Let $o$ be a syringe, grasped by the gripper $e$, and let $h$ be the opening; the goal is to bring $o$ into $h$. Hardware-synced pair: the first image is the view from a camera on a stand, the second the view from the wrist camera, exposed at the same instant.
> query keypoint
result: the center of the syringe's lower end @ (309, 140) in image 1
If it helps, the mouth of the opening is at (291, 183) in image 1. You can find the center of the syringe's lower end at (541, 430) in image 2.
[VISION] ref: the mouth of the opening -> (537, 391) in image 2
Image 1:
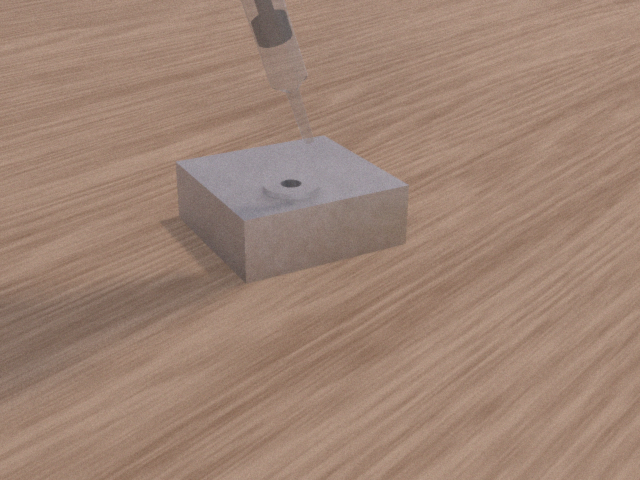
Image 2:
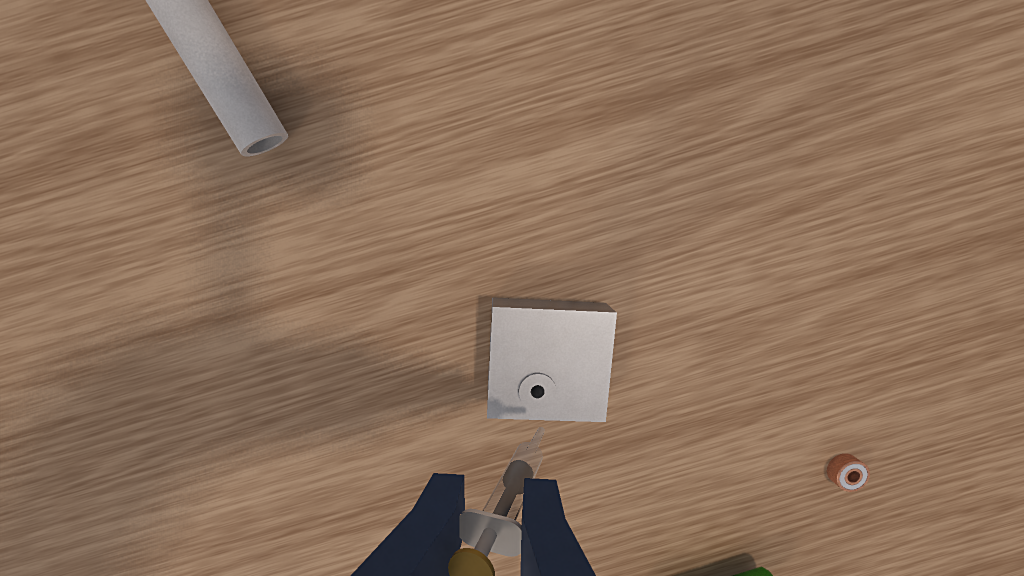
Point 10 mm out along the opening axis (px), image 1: (290, 151)
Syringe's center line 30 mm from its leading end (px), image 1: (277, 44)
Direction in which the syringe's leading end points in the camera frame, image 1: [0.27, 0.77, 0.57]
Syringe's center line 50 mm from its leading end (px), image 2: (504, 504)
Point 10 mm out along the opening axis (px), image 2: (540, 401)
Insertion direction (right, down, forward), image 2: [-0.05, -0.19, 0.98]
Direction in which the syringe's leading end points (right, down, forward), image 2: [0.29, -0.19, 0.94]
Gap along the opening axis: 1.6 cm
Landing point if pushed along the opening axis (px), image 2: (537, 412)
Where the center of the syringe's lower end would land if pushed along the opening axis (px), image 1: (308, 194)
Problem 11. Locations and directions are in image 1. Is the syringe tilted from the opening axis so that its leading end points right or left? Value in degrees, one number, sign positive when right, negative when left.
16
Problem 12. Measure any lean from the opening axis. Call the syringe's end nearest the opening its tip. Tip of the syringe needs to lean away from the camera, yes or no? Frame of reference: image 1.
No
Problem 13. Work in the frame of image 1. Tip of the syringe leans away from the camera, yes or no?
Yes
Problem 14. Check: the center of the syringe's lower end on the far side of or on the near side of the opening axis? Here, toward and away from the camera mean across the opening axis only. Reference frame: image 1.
Near side
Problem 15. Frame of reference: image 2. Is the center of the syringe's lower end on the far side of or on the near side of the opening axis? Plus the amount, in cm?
Far side, 1.0 cm
